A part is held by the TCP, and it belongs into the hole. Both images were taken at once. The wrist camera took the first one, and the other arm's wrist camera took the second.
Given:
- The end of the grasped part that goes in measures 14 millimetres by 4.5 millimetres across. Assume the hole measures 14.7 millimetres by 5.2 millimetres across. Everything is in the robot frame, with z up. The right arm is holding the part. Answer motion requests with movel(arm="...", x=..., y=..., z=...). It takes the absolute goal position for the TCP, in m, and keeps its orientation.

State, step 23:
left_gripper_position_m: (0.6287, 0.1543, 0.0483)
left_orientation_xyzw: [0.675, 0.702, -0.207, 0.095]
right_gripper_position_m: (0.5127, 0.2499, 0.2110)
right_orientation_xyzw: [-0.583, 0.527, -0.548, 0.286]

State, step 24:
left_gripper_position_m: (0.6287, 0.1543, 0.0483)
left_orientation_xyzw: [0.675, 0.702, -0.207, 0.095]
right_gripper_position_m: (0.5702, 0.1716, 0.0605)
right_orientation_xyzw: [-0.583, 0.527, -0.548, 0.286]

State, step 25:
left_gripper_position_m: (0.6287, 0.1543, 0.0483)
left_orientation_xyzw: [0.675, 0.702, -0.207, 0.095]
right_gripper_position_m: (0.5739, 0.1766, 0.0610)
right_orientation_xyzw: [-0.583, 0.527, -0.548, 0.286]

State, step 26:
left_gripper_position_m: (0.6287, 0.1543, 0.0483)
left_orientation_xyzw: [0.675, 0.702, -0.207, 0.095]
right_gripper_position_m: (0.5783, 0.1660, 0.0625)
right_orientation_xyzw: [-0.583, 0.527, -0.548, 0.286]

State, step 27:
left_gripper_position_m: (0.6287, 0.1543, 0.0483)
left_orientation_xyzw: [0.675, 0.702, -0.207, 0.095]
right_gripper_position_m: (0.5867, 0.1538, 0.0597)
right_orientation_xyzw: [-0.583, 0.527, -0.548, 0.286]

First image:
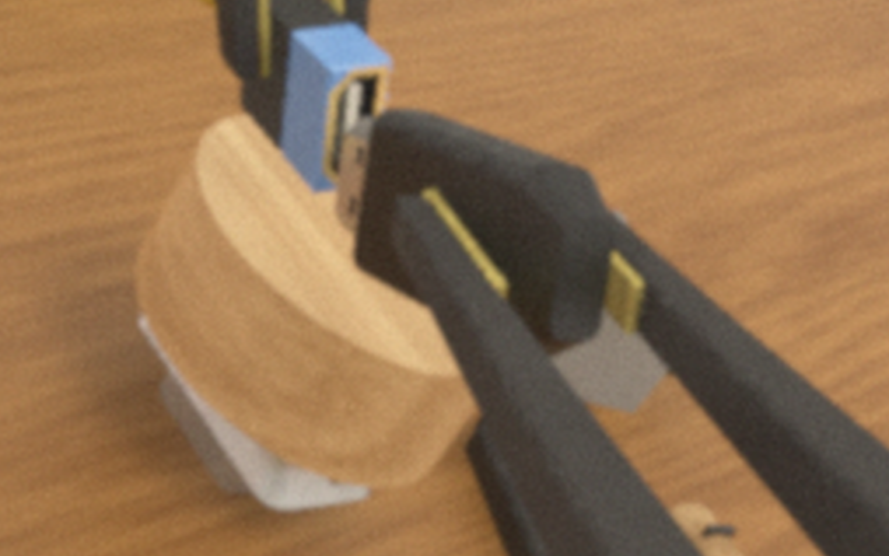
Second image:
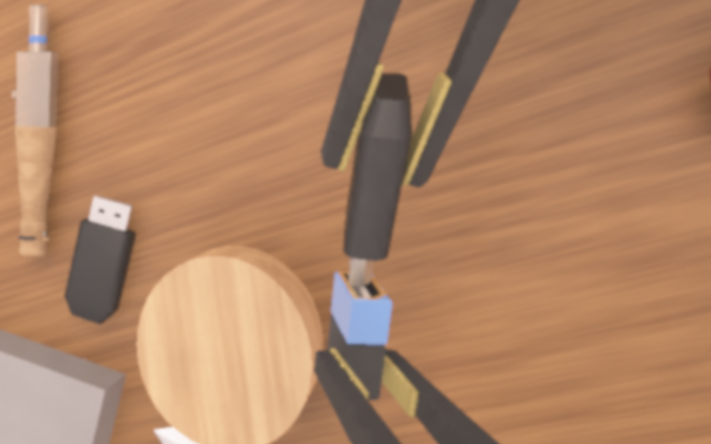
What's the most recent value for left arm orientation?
[0.675, 0.702, -0.207, 0.095]
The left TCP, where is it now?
(0.6287, 0.1543, 0.0483)
